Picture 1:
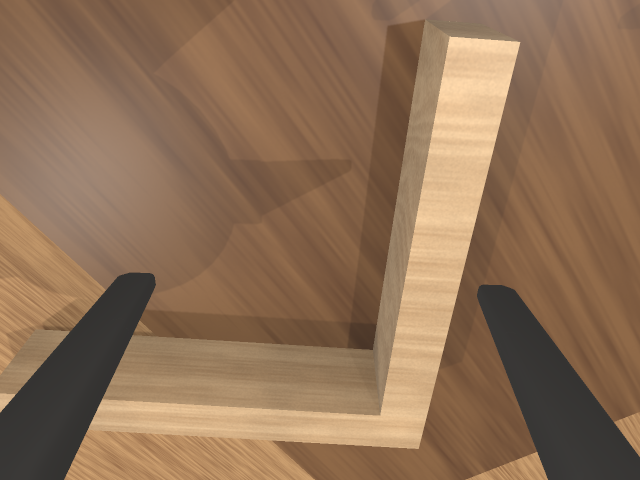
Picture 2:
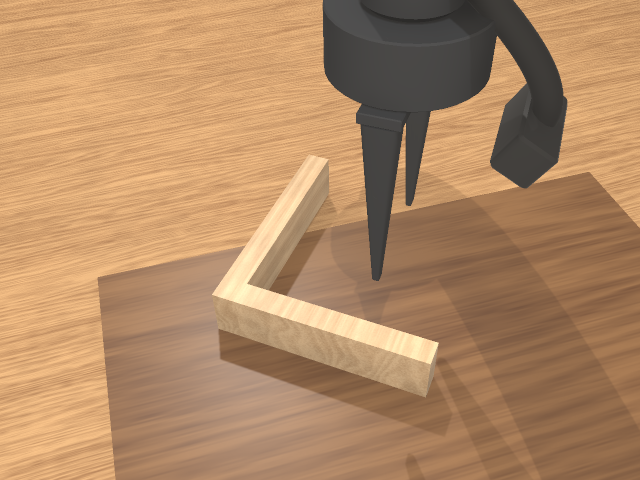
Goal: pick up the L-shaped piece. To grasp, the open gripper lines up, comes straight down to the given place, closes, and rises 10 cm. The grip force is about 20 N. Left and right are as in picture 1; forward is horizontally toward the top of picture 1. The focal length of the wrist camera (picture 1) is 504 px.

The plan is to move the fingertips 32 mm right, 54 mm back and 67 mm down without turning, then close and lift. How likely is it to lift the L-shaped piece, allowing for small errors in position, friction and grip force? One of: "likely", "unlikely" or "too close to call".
likely

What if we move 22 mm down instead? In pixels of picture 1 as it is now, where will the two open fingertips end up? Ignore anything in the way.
(184, 224) and (452, 233)

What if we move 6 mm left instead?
(123, 280) and (445, 291)
